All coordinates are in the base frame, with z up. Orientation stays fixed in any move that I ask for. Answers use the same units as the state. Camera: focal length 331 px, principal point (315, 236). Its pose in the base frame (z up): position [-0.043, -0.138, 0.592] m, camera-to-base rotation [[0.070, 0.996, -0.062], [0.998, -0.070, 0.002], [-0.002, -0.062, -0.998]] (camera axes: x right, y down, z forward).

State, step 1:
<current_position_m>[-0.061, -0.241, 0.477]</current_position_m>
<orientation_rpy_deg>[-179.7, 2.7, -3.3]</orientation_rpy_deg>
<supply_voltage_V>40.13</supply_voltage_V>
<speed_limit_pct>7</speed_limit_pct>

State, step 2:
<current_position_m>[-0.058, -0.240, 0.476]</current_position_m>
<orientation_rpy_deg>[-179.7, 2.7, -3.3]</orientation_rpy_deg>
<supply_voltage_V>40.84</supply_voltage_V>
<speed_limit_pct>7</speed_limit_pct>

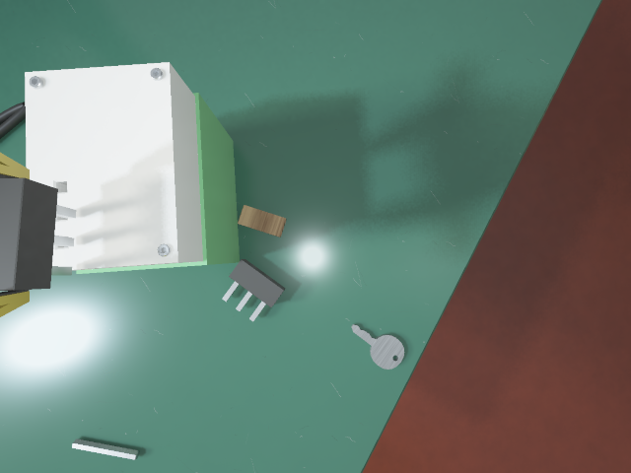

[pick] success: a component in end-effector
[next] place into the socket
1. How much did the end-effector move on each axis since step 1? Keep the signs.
[0.003, 0.001, -0.001]

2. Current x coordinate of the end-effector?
-0.058

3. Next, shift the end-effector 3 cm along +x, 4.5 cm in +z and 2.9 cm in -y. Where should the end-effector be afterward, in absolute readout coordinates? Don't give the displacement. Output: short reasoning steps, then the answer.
Now at [-0.058, -0.240, 0.476]
Move by [0.030, -0.029, 0.045]
x: -0.058 + 0.030 = -0.028
y: -0.240 - 0.029 = -0.269
z: 0.476 + 0.045 = 0.521
Answer: [-0.028, -0.269, 0.521]

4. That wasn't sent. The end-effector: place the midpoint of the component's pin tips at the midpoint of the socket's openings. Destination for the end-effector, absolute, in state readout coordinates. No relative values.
[-0.071, -0.245, 0.473]

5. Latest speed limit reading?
7%
